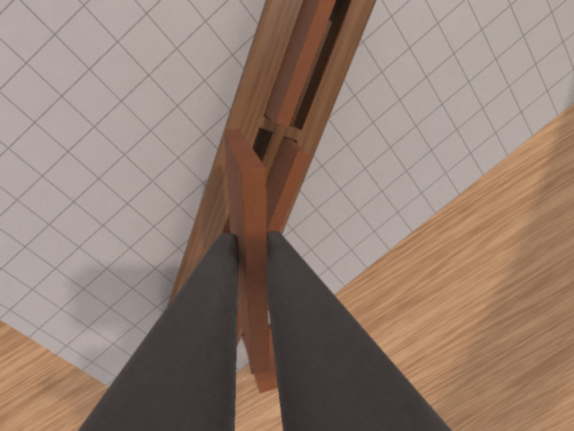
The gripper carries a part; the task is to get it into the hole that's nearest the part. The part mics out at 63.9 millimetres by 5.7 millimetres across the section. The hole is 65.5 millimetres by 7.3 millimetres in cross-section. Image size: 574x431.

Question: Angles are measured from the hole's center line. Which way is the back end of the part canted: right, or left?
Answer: It's canted right.
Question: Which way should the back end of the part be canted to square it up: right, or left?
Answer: It should be canted left.
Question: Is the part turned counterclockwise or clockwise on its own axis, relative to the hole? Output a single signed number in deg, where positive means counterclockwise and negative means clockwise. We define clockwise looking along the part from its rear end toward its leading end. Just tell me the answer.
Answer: 22
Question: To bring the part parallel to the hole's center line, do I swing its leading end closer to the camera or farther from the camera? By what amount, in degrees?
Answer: Farther, 3 deg
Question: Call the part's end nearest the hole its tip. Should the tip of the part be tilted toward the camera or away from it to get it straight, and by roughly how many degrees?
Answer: Away from the camera, 3°
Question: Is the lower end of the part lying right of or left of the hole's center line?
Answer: Left
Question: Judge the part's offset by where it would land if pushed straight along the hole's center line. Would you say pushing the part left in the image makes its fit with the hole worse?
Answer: Yes
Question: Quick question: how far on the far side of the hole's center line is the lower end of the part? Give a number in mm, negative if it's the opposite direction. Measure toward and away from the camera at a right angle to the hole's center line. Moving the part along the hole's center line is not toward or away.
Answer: -5.7
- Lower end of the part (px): [236, 209]
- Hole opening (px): [245, 190]
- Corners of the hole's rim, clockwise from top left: [259, 127], [273, 132], [232, 246], [219, 243]
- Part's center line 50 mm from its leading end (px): [254, 274]
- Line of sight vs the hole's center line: 17 deg
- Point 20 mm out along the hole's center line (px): [248, 202]
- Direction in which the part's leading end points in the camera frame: [-0.23, -0.38, 0.89]
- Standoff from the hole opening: 42.3 mm
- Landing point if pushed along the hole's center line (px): [232, 181]
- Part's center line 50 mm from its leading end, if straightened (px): [243, 270]
